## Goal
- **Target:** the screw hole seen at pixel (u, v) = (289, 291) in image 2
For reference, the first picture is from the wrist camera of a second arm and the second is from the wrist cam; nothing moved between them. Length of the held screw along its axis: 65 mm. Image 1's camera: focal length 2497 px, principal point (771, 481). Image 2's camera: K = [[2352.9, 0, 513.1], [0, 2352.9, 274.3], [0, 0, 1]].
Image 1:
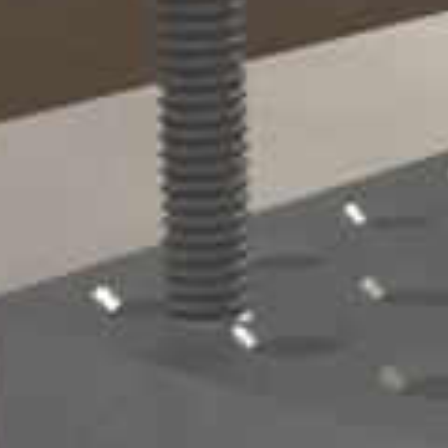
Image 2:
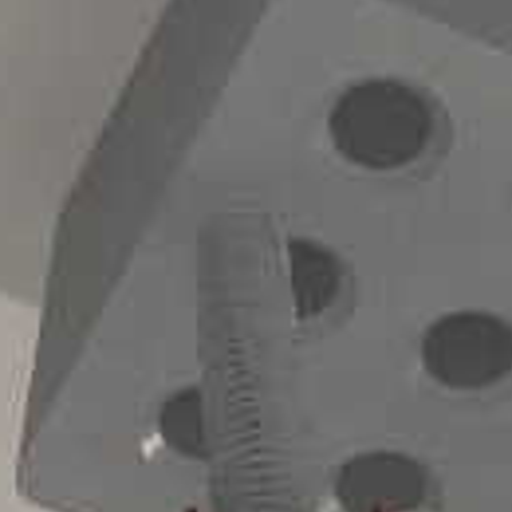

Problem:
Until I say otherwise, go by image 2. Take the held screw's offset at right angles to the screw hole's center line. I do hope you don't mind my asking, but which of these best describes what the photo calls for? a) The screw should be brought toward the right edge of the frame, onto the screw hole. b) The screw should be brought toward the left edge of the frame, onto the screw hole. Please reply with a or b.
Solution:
a

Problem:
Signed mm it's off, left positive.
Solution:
5 mm

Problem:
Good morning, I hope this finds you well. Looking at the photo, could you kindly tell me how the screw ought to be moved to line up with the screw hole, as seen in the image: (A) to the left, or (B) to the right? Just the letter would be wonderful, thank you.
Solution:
B

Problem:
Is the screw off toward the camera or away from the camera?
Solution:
toward the camera

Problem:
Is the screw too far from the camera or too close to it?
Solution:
Too close to the camera, by 8 mm.

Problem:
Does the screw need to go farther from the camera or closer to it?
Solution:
Farther from the camera, by 8 mm.

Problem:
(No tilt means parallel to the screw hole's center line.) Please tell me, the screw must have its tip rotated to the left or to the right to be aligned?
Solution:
To the right.

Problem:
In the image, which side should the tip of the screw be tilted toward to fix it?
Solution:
Right

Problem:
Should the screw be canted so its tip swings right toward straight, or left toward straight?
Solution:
Right
